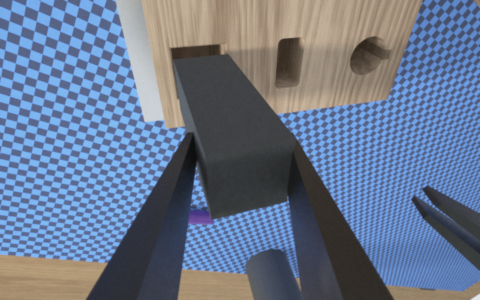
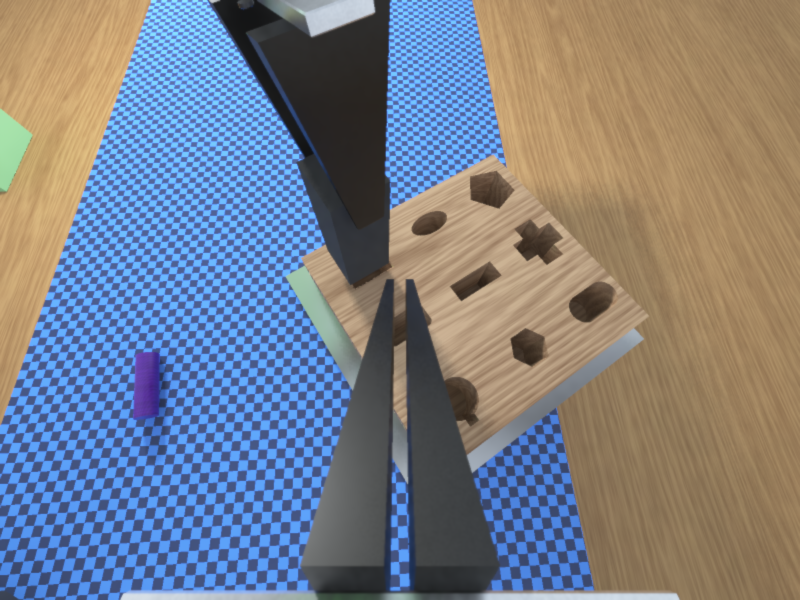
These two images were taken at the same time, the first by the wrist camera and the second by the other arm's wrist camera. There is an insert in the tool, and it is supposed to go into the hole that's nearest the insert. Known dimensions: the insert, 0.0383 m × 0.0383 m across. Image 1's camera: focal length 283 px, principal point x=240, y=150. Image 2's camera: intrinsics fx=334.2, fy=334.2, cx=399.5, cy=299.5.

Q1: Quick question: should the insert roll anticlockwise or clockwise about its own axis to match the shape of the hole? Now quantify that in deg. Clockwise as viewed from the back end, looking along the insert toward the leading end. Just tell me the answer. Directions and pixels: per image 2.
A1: 0 degrees
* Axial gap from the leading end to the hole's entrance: 11.1 mm
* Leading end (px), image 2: x=358, y=256
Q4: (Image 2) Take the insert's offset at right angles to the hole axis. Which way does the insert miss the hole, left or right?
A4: left
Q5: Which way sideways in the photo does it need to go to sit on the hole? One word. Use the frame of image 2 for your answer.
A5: right
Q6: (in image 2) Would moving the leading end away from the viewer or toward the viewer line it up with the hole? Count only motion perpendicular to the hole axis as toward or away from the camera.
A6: Away
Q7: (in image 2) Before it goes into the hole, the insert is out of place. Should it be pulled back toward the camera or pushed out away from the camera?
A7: Pushed out
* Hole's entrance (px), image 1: x=200, y=72
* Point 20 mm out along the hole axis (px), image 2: x=360, y=249
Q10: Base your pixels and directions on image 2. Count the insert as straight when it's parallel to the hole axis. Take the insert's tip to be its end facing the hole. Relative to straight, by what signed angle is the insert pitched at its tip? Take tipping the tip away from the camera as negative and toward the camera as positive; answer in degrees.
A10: -3°
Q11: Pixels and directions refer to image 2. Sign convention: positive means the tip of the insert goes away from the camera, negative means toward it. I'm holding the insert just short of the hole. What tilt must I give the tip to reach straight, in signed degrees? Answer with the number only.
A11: -3
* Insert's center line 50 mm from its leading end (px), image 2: x=352, y=226
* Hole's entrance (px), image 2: x=362, y=260
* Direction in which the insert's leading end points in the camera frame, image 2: [-0.04, 0.32, 0.95]
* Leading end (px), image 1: x=203, y=82
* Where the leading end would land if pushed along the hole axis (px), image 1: x=201, y=76
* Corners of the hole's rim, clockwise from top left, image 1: x=170, y=48, x=225, y=44, x=226, y=93, x=178, y=98
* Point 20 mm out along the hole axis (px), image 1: x=204, y=83
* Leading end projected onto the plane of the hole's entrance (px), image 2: x=359, y=262
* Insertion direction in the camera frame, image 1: [-0.24, -0.59, 0.77]
